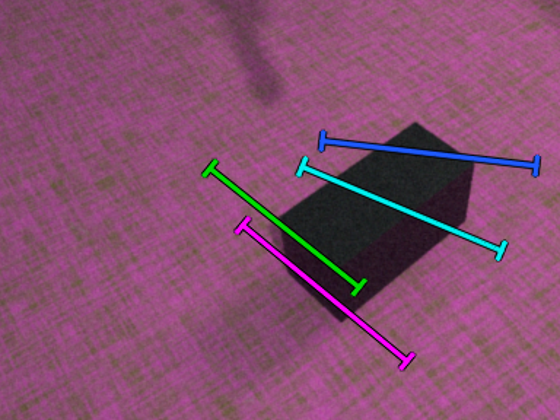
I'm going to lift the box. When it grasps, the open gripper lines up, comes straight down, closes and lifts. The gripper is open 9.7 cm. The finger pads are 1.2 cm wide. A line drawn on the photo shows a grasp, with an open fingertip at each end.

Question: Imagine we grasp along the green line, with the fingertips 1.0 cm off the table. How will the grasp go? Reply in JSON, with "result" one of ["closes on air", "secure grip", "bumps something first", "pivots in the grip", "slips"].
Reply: {"result": "bumps something first"}
